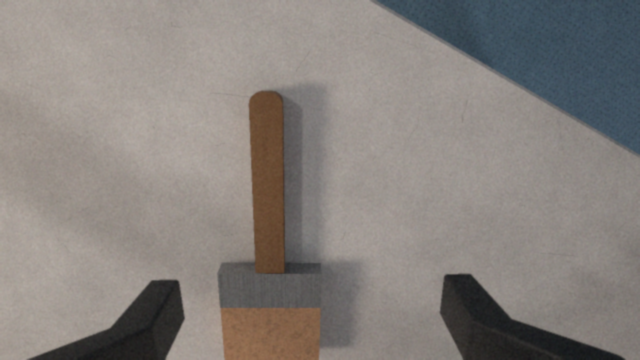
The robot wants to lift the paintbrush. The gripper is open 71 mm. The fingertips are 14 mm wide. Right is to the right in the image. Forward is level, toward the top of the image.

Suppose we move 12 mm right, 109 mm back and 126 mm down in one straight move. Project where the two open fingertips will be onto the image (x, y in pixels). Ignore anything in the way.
(278, 316) and (381, 314)

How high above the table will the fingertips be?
3 mm

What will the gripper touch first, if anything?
The paintbrush

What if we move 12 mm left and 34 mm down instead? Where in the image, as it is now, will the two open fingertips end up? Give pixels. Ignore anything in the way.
(178, 241) and (377, 237)

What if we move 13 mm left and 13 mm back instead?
(141, 341) and (392, 335)

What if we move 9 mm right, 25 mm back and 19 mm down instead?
(236, 324) and (441, 319)

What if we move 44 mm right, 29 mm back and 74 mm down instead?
(330, 251) and (473, 249)

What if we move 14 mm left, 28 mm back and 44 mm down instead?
(191, 290) and (364, 286)

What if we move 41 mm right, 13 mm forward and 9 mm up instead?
(336, 278) and (627, 272)
